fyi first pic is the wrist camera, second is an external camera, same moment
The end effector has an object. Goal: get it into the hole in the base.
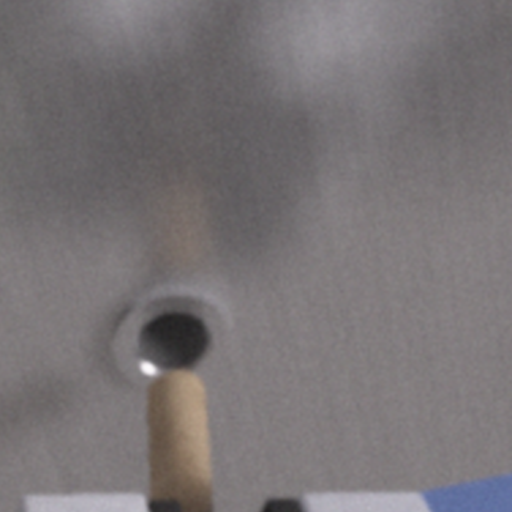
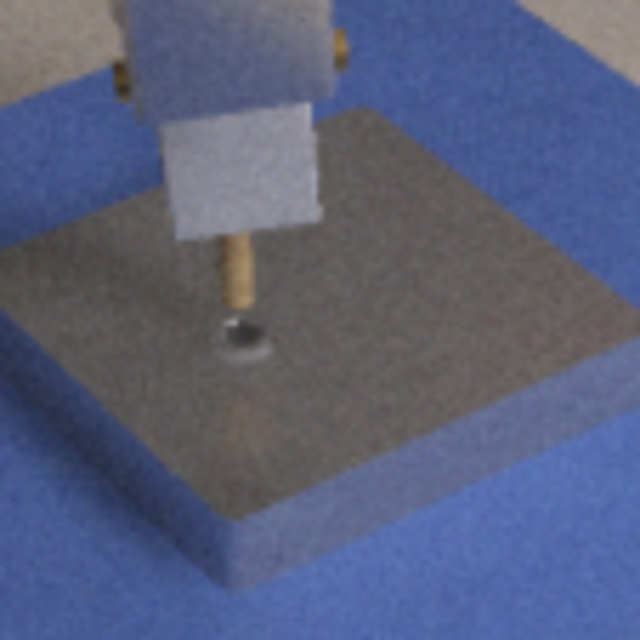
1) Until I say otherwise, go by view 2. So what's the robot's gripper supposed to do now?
It's lined up and straight, so push it straight in.
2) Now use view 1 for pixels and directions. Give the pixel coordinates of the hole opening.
(171,344)
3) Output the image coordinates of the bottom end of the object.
(175,393)
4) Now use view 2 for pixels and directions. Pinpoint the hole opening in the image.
(241,331)
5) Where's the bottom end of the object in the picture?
(237,298)
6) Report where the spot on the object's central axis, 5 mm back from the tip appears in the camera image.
(235,266)
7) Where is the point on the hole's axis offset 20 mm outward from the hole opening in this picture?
(238,199)
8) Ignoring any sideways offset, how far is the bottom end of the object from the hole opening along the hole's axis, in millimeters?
5.5 mm
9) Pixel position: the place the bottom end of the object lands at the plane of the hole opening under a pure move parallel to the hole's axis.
(238,333)
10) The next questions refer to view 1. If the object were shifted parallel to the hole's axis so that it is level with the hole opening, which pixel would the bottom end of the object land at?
(174,350)
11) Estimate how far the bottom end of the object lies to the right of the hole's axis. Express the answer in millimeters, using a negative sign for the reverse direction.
0.2
